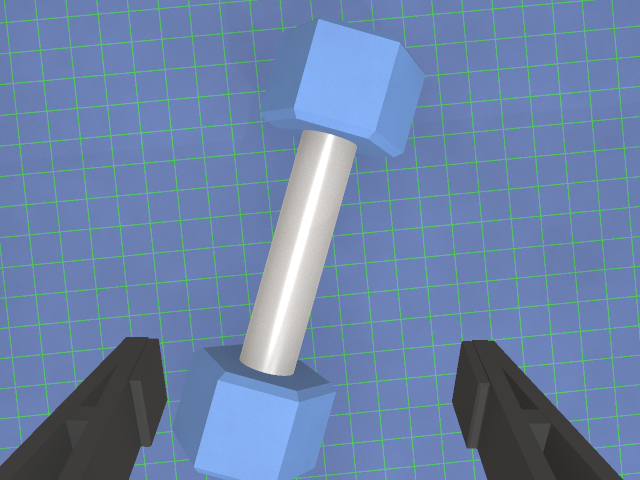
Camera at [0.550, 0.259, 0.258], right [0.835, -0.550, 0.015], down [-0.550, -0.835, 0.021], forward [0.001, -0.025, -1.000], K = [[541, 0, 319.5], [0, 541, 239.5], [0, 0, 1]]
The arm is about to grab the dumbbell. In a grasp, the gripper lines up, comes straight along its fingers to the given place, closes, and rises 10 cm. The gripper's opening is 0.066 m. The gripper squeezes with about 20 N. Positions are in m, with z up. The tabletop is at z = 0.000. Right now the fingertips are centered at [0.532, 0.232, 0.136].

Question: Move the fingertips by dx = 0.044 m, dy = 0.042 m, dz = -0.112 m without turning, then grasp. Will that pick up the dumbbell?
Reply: No.

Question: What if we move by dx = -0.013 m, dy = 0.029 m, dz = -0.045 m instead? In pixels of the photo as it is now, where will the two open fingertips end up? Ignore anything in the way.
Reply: [116, 276] and [331, 278]

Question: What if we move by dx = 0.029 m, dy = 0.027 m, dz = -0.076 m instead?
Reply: [246, 209] and [427, 211]

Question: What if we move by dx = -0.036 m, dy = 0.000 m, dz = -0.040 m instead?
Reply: [99, 400] and [320, 402]

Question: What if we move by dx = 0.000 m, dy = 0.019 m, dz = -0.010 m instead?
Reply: [131, 294] and [403, 297]

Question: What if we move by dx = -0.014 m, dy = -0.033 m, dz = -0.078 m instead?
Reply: [238, 408] and [416, 410]

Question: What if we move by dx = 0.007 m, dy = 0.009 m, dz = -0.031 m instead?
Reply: [195, 299] and [428, 302]

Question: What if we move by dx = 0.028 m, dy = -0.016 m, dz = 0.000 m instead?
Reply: [308, 360] and [598, 362]

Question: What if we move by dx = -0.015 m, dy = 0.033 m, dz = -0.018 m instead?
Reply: [63, 277] and [320, 279]
